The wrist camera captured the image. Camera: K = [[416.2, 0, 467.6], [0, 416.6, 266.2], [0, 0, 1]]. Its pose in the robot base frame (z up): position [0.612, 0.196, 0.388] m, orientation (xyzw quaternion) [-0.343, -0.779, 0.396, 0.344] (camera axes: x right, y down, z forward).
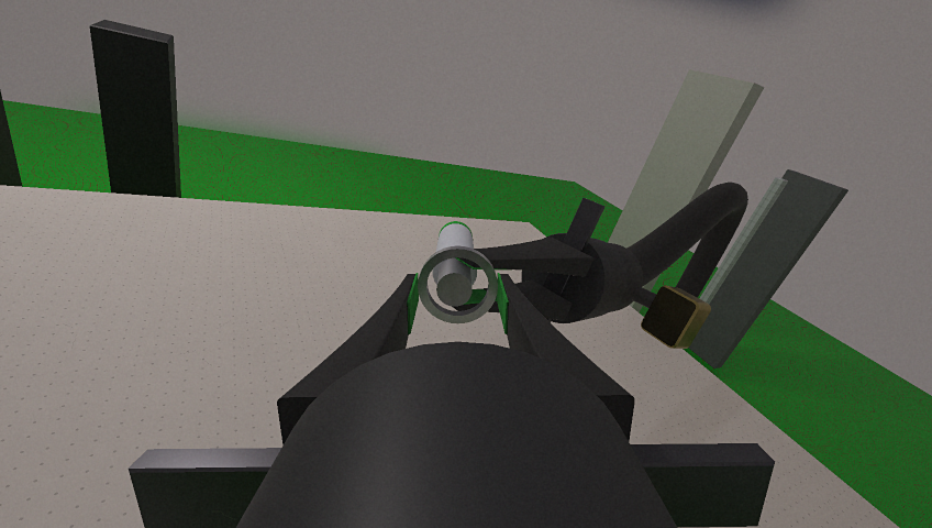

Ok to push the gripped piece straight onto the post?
Yes. It's lined up and straight, so guide it straight on.
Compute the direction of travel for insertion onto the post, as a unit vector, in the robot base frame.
[-0.84, -0.52, -0.18]
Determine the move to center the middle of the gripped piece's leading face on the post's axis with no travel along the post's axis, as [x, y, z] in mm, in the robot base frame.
[1.0, -0.3, -3.8]
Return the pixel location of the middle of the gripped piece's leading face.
(457, 283)
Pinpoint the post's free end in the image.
(454, 289)
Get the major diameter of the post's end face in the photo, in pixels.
36 px
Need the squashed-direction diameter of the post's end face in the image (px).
33 px
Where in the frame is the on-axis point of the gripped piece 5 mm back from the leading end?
(457, 287)
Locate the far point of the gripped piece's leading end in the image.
(457, 318)
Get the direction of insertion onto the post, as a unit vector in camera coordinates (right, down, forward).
[-0.02, -0.30, 0.95]
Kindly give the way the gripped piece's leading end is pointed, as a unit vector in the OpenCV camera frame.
[-0.01, -0.32, 0.95]
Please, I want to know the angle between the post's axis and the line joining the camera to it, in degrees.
20°
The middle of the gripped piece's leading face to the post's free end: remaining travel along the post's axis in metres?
0.0006 m
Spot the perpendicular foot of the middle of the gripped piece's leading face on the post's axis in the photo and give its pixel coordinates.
(454, 290)
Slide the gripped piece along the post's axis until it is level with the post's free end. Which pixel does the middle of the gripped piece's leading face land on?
(457, 283)
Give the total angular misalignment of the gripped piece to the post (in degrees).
1°
